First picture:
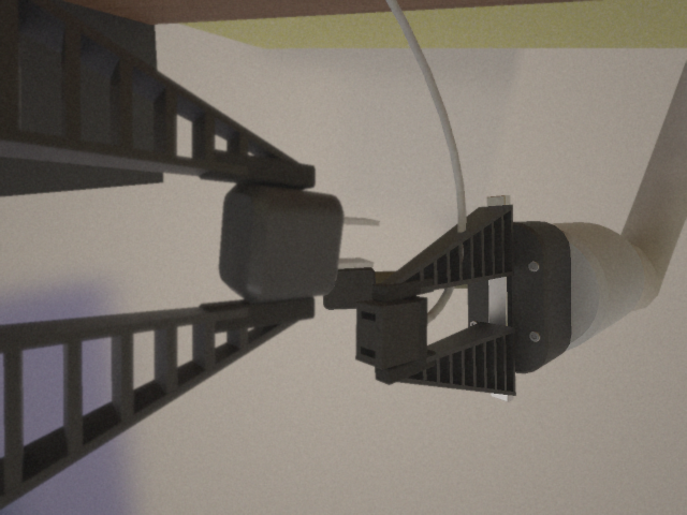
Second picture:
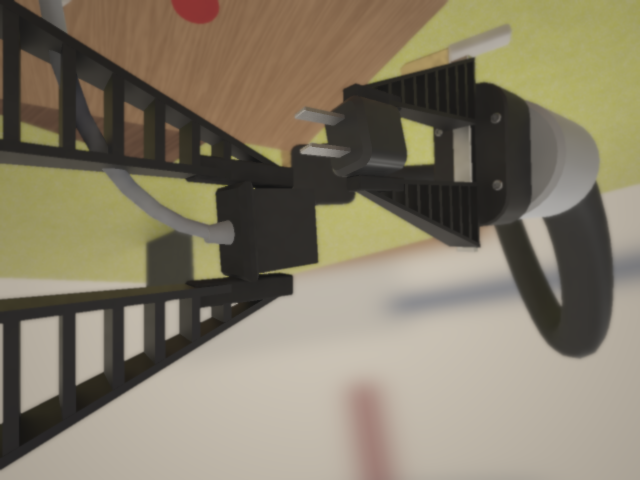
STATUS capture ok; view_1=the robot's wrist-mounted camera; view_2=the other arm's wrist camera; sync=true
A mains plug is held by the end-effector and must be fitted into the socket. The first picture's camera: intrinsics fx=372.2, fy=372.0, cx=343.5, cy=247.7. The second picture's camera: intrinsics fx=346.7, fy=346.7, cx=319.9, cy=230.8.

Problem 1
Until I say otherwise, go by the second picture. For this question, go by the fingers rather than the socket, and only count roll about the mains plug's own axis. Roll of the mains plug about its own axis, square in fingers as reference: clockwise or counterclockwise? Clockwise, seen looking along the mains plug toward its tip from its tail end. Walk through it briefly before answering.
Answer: Across its tip, its midline runs from [298, 110] to [305, 150]
Square in the fingers, that would run from [301, 108] to [303, 151]
So it's rolled about 11° clockwise
Answer: Clockwise

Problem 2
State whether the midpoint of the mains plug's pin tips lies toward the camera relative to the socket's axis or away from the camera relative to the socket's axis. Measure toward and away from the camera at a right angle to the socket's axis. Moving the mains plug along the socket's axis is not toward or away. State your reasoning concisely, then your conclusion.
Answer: Tip at [302, 130], socket at [303, 226]
Gap along the axis ≈ 9.8 mm
Pushed straight in, it lands at [277, 126]
Its miss has a component of 28.1 px away from the camera
Scale that way ≈ 1.86 px/mm
Offset = 28.1 / 1.86 = 15.1 mm
Answer: Away

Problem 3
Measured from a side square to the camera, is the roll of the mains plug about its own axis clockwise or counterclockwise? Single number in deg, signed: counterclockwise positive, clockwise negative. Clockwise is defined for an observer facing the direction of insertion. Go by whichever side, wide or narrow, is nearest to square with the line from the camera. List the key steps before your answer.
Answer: Across its tip, its midline runs from [298, 110] to [305, 150]
Square to the camera, that would run from [304, 108] to [299, 151]
So it's rolled about 29° clockwise
Answer: -29

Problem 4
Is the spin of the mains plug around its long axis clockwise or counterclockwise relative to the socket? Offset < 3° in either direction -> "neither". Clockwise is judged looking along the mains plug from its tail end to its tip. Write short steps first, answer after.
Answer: Across its tip, its midline runs from [298, 110] to [305, 150]
Matched to the socket, that would run from [301, 108] to [303, 151]
So it's rolled about 11° clockwise
Answer: Clockwise

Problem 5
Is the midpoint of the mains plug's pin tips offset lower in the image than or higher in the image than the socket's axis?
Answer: Higher

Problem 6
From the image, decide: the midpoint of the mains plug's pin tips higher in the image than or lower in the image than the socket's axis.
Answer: Higher
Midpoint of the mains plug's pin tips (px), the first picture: [370, 242]
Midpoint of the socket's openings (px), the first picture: [367, 334]
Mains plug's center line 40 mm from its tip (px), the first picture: [250, 241]
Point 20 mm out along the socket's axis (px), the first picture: [321, 343]
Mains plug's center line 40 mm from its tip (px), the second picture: [379, 142]
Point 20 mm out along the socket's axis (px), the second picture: [350, 222]
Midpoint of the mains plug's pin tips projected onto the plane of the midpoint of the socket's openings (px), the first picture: [392, 242]
